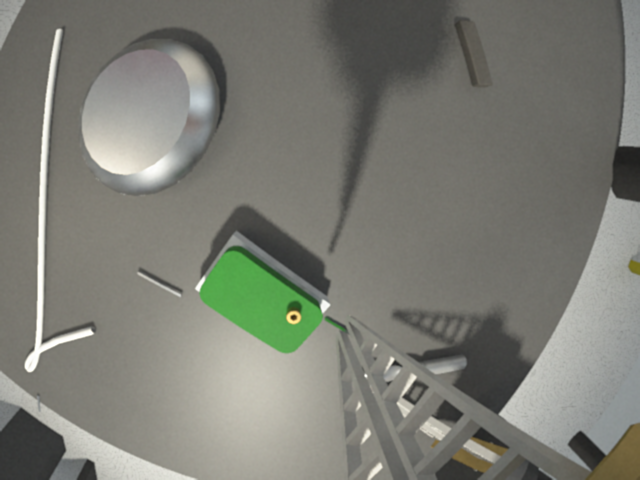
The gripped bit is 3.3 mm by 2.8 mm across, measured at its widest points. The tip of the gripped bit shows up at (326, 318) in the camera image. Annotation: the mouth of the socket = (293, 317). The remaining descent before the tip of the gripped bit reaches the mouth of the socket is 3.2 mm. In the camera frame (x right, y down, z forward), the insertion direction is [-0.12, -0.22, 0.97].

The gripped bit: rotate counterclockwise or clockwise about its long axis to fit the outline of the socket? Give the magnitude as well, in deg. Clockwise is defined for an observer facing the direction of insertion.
Can't tell exactly from this view: probably between 48° clockwise and 4° clockwise. A closer look or another angle would help.
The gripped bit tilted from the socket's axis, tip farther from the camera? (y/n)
Yes
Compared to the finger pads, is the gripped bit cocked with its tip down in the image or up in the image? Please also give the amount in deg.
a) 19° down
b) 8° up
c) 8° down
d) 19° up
a
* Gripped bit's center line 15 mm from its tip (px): (337, 324)
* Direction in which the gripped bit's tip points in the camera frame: [-0.31, 0.06, 0.95]
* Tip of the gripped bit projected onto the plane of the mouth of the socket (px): (326, 315)
